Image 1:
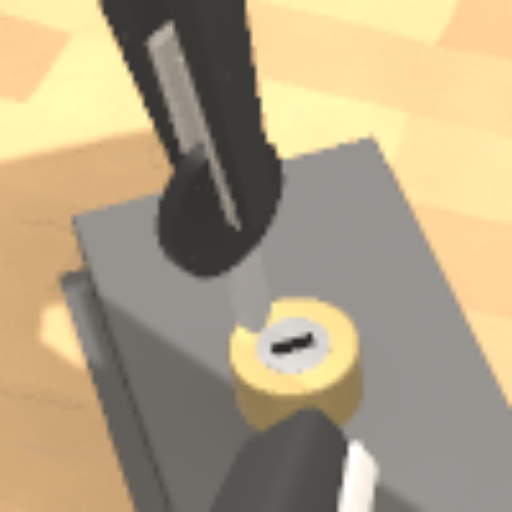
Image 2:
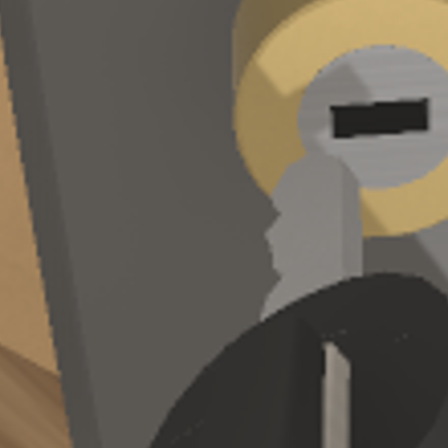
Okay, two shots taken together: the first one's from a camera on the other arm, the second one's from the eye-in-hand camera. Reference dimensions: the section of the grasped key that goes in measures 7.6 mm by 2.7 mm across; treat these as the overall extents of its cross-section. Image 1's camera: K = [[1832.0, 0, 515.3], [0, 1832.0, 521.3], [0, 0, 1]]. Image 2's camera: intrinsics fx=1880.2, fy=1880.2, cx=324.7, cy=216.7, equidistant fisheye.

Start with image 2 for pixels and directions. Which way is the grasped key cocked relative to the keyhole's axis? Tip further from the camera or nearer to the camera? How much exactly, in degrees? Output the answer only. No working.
1° nearer
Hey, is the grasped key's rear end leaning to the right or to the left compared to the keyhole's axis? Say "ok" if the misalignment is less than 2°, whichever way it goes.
Left
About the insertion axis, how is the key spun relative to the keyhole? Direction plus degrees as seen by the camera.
CCW 30°
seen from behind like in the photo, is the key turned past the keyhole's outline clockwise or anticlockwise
anticlockwise
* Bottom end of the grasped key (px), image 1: (255, 328)
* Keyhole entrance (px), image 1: (293, 345)
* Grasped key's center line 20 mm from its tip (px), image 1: (234, 252)
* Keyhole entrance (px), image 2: (380, 118)
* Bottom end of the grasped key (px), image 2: (309, 171)
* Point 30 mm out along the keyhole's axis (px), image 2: (419, 336)
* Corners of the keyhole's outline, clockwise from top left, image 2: (330, 106), (428, 97), (430, 130), (332, 139)
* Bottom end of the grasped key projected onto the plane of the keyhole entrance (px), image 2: (304, 126)
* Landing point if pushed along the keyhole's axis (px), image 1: (260, 355)
